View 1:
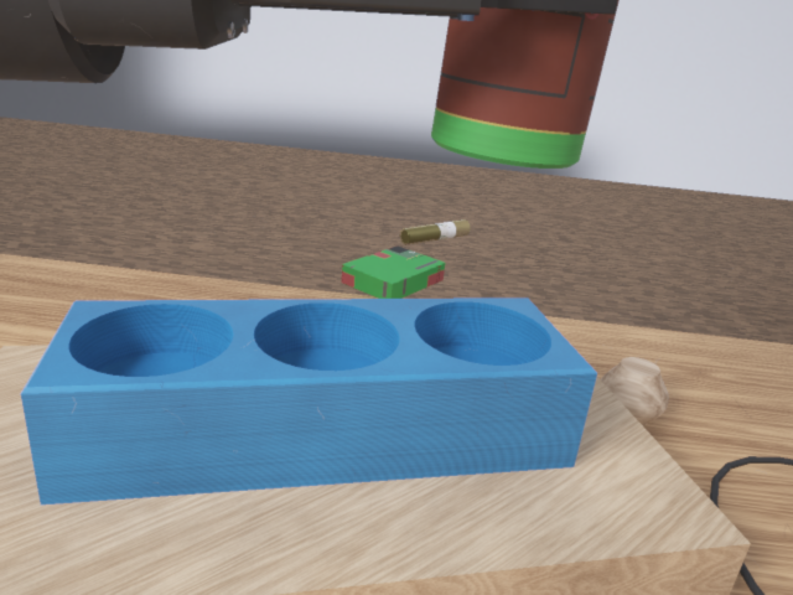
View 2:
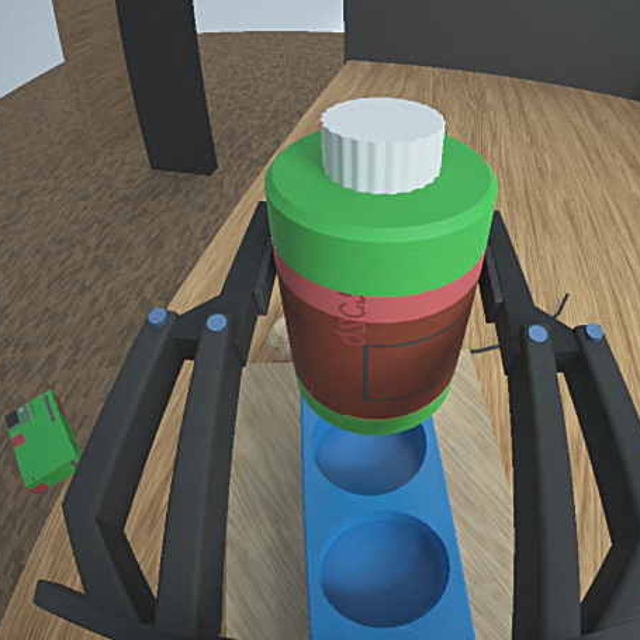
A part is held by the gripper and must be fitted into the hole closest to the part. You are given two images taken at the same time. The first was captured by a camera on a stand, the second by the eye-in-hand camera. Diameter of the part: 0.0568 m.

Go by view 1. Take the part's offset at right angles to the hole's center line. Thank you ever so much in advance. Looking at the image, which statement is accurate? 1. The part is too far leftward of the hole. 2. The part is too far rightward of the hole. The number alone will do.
1
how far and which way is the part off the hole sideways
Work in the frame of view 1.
3.0 mm left
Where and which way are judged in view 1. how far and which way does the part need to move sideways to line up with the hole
3.0 mm right
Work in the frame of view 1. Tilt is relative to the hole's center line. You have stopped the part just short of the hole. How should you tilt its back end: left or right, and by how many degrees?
Left, 2.6°
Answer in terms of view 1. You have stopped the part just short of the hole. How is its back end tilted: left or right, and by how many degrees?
Right, 2.6°
